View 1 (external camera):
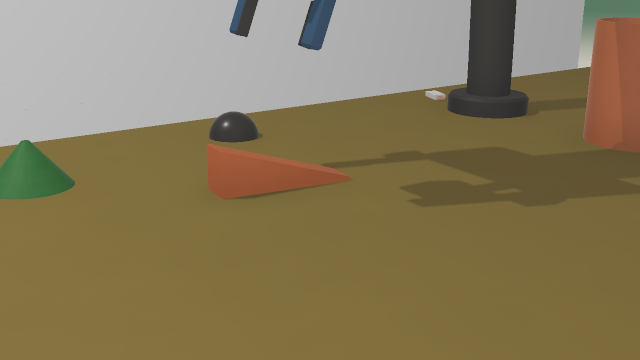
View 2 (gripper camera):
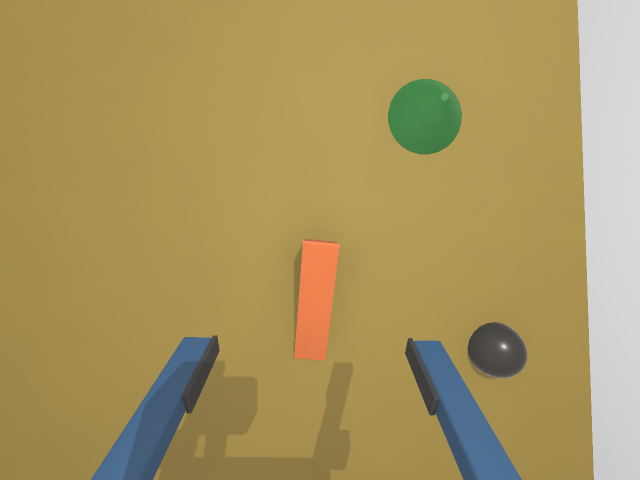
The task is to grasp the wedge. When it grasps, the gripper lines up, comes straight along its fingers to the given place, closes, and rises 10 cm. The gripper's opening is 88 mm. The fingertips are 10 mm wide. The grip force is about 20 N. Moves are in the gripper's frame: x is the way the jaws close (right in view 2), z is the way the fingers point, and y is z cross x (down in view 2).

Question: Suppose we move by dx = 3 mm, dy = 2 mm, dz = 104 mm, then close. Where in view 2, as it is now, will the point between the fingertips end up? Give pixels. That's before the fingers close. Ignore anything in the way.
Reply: (319, 252)

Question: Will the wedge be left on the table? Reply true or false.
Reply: false

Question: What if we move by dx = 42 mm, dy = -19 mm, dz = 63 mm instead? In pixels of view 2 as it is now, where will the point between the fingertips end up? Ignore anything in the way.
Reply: (377, 252)

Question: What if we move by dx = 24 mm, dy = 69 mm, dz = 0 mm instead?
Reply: (353, 437)

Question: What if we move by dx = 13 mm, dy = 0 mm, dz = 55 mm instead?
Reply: (334, 282)

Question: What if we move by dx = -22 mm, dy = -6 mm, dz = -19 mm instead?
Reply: (255, 368)
